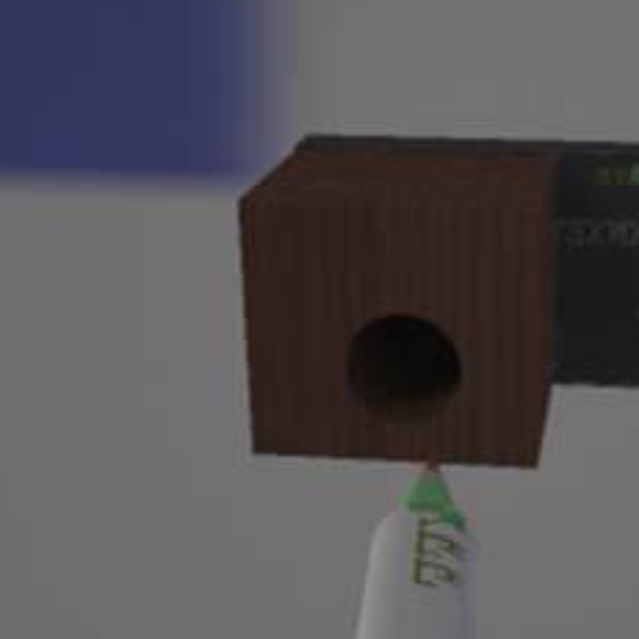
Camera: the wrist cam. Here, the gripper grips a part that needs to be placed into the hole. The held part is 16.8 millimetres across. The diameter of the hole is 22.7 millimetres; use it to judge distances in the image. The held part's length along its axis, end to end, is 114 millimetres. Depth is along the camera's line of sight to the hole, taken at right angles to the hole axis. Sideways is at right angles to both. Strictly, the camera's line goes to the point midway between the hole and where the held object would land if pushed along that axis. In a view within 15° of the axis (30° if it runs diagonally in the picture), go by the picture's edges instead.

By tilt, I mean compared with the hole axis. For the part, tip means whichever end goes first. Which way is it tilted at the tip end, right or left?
left

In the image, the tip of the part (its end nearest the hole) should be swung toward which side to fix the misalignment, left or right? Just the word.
right

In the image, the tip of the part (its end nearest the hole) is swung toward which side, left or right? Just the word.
left

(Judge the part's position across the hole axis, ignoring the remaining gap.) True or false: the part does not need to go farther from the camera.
True

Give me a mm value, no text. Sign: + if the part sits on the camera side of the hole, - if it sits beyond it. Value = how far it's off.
-6.3

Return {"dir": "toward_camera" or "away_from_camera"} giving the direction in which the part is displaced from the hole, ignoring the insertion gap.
{"dir": "away_from_camera"}

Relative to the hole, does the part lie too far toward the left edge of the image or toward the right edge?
It lies too far toward the right edge.

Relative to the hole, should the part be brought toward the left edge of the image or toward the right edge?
It should be brought toward the left edge.
